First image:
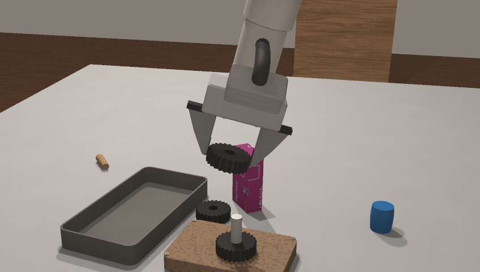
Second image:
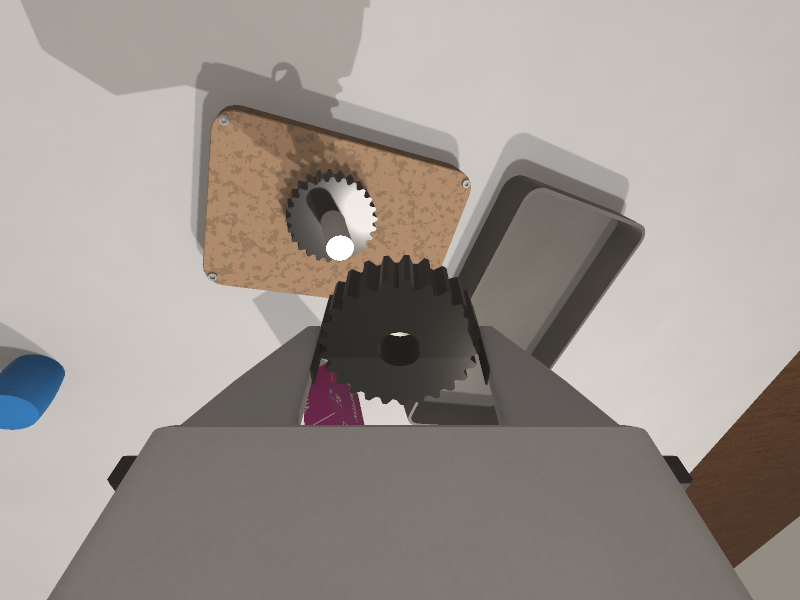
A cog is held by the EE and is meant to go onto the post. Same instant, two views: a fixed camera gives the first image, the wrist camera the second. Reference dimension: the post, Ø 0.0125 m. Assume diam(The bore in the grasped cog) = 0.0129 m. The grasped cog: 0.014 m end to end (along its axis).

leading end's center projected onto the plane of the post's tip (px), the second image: (364, 236)
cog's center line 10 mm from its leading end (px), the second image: (399, 340)
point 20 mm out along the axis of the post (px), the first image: (237, 200)
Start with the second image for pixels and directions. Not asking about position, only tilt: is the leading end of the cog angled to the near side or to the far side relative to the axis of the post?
far side
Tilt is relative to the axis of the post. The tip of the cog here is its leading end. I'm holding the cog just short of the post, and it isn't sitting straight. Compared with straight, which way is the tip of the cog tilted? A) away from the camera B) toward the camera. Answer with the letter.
A
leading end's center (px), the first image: (226, 164)
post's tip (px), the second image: (340, 248)
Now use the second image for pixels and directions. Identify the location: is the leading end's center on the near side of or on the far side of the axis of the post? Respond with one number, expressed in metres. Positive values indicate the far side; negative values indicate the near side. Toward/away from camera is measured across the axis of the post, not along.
-0.0019
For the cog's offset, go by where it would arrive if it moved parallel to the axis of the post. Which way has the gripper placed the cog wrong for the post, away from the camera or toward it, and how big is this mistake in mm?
Toward the camera, 1.9 mm.
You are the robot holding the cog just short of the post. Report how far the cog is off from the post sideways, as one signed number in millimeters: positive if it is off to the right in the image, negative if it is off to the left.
+12.5 mm
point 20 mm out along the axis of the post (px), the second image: (345, 269)
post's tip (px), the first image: (236, 216)
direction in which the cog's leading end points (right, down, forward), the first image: [-0.26, 0.90, 0.34]
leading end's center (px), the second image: (399, 320)
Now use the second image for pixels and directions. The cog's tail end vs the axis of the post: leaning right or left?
left
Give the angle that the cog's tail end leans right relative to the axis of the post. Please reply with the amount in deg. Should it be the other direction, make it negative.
-13.6
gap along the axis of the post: 0.0661 m
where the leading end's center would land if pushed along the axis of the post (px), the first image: (226, 218)
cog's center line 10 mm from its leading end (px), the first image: (229, 155)
